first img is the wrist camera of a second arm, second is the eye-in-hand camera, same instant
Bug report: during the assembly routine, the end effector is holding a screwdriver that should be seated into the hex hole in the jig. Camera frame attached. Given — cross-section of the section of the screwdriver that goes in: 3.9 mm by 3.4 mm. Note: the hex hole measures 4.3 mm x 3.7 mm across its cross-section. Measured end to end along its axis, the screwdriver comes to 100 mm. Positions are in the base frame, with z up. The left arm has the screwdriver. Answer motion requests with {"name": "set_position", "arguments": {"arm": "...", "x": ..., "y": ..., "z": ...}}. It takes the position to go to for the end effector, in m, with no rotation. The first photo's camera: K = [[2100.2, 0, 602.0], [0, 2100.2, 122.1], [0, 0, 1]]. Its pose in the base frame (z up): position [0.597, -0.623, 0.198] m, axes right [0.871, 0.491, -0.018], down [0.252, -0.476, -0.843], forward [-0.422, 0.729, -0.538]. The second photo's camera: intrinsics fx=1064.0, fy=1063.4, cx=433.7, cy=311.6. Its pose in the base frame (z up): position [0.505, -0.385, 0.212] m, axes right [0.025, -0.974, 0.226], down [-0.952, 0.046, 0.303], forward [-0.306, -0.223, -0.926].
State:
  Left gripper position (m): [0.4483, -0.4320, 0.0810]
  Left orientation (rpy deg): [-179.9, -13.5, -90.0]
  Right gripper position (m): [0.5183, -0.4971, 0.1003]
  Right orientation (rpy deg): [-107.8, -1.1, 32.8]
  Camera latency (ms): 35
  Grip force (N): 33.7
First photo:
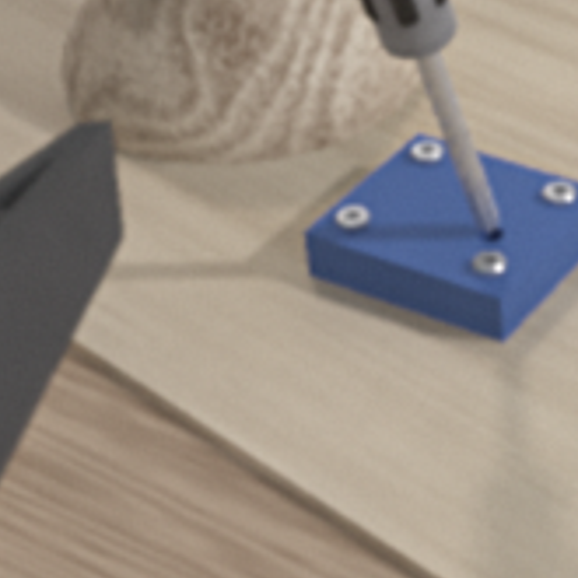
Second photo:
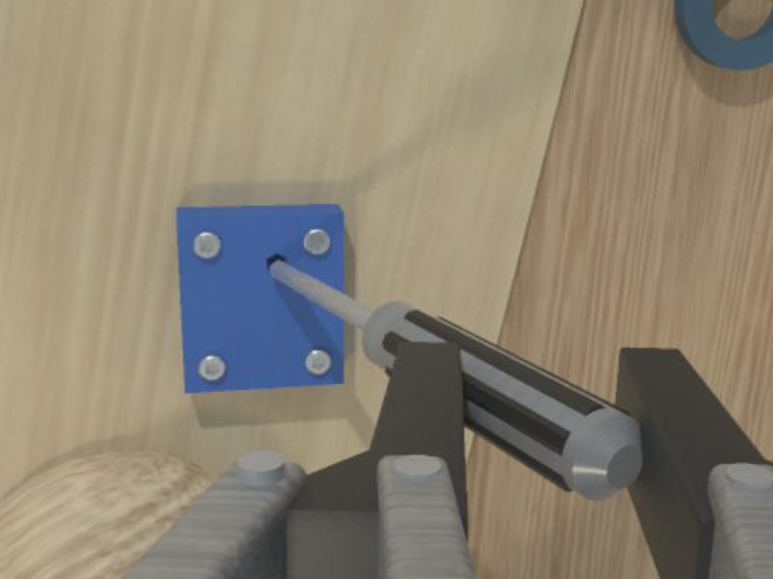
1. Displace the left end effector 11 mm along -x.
{"name": "set_position", "arguments": {"arm": "left", "x": 0.4373, "y": -0.4320, "z": 0.0810}}
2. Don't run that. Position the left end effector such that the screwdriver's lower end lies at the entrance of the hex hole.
{"name": "set_position", "arguments": {"arm": "left", "x": 0.4488, "y": -0.4320, "z": 0.0791}}
